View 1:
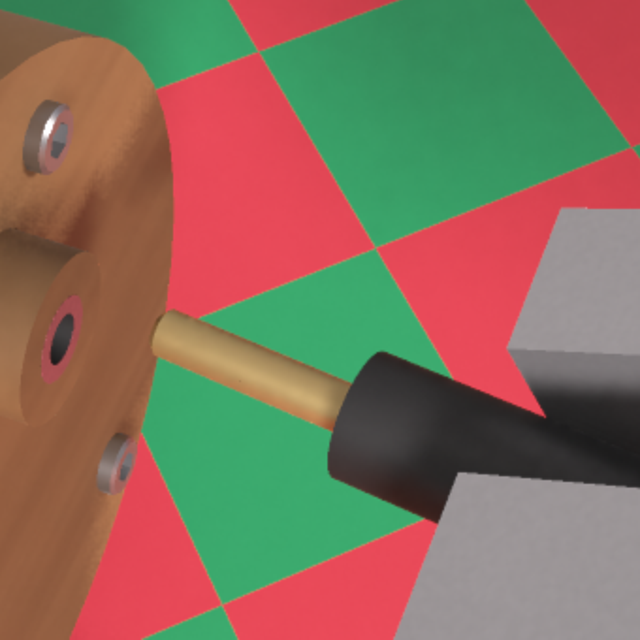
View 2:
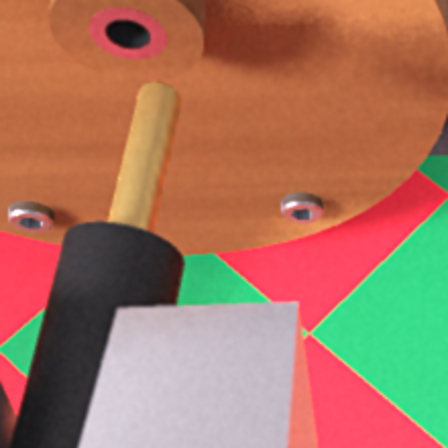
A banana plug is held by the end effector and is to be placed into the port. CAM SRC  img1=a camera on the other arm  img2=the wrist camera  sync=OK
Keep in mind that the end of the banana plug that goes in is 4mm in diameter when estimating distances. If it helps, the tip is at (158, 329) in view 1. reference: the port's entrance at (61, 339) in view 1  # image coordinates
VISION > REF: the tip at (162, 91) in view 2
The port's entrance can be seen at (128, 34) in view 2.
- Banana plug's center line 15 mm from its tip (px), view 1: (324, 400)
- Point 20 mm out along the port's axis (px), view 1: (294, 414)
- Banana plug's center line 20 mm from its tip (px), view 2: (120, 273)
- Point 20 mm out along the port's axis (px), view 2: (113, 209)
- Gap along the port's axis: 6.9 mm
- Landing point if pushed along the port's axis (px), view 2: (165, 34)
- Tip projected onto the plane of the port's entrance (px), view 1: (81, 305)

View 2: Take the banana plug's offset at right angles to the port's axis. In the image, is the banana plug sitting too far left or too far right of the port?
Right

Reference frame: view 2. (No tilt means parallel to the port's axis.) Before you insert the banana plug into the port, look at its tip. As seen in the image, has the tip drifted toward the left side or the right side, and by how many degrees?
The right side, 7 degrees

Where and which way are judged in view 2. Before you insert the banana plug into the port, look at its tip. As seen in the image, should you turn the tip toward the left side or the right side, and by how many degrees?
The left side, 7 degrees
